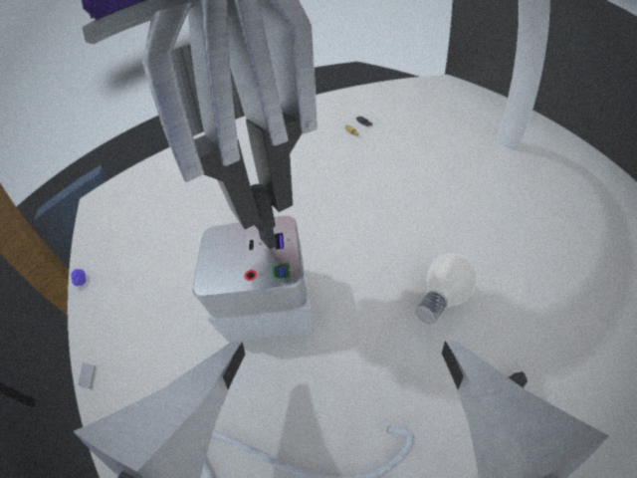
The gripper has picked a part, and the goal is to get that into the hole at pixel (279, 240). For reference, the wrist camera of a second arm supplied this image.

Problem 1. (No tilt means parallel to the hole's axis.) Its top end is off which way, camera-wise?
Away from the camera.

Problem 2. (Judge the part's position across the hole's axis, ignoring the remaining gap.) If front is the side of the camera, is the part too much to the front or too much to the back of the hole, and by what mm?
Too much to the front, 4.7 mm.

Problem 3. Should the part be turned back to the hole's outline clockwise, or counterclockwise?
clockwise

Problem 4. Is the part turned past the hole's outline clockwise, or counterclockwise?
counterclockwise

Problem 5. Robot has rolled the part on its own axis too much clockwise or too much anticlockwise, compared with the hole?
anticlockwise

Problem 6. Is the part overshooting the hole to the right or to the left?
left

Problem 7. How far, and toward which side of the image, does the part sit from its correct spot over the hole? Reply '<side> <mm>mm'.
left 6.2mm

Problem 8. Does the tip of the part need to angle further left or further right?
Further right

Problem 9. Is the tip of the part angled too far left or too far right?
Too far left

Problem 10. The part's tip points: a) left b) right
a
